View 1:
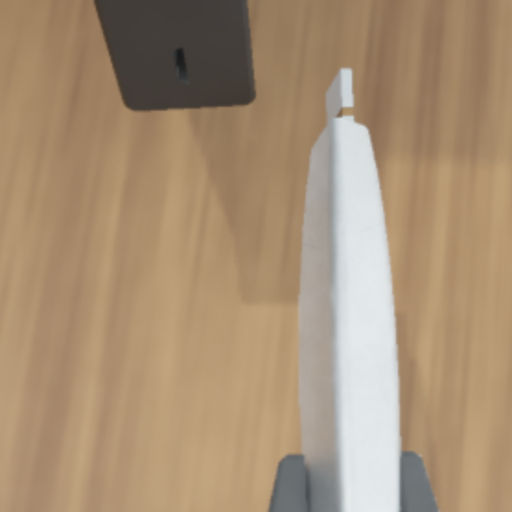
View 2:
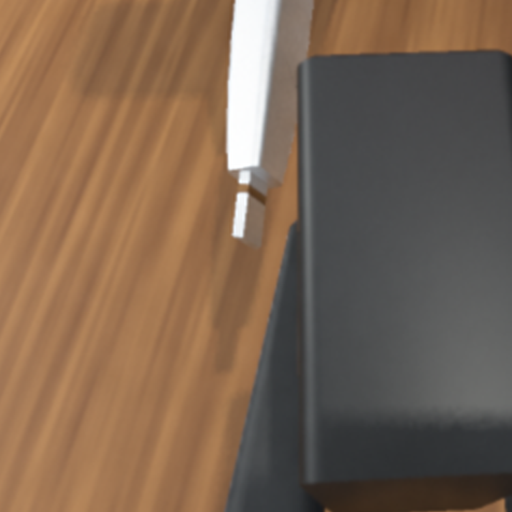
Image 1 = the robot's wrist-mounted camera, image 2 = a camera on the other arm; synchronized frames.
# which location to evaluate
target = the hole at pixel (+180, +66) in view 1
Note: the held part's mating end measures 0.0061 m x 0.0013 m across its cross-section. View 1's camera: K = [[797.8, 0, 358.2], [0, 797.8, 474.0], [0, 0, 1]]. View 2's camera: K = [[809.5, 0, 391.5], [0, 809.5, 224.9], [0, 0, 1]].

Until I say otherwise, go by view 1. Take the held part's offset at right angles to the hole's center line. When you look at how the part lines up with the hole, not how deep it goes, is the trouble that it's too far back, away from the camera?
Yes
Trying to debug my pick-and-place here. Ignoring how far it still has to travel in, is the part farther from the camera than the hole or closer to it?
Farther
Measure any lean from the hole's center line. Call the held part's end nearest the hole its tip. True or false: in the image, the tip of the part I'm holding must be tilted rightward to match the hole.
False
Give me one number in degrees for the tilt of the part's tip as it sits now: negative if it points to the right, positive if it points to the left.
-5°
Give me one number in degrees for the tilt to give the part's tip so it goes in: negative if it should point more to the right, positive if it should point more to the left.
+5°
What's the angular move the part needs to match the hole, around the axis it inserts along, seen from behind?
25 degrees counterclockwise
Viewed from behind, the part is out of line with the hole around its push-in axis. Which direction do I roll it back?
Counterclockwise
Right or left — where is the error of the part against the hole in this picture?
Right
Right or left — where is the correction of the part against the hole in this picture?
Left
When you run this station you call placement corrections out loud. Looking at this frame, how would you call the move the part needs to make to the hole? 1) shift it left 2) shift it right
1
